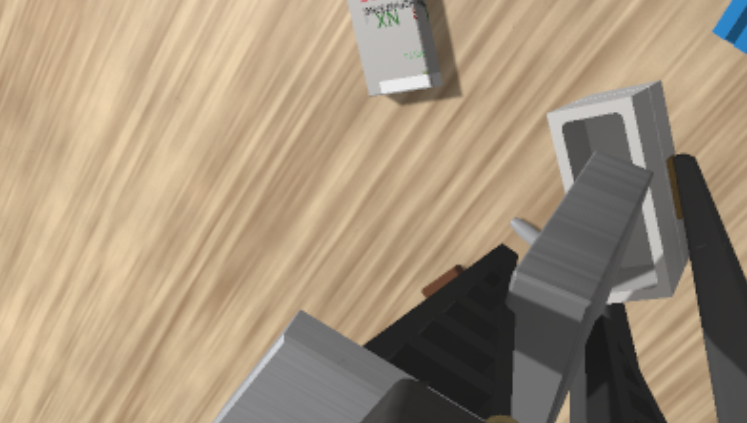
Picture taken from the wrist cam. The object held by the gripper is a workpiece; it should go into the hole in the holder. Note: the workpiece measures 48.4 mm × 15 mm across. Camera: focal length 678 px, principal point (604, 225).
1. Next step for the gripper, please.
Swing the workpiece's tail end 13° up in the image, pivoting on its leading end. Turn it 32° counterclockwise, as seen from its tail end. Shift the workpiece 2 mm left and 3 mm up in the image. Then push it straight in.

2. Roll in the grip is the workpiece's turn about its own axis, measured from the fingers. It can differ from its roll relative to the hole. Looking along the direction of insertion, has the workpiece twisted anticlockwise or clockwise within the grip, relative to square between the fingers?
anticlockwise

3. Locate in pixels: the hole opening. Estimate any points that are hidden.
(610, 206)

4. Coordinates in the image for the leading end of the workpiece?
(599, 238)

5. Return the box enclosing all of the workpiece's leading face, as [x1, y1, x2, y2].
[554, 151, 651, 313]

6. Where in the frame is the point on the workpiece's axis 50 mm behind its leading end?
(530, 370)

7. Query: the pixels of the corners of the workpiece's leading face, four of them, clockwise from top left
(598, 151), (651, 172), (599, 313), (554, 295)

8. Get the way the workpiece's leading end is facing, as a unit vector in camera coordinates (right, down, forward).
[0.26, -0.50, 0.83]

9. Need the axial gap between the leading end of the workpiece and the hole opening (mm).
19 mm

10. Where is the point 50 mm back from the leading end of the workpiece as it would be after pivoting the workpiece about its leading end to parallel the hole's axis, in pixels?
(528, 322)

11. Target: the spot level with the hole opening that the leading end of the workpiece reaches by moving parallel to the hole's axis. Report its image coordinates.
(617, 217)
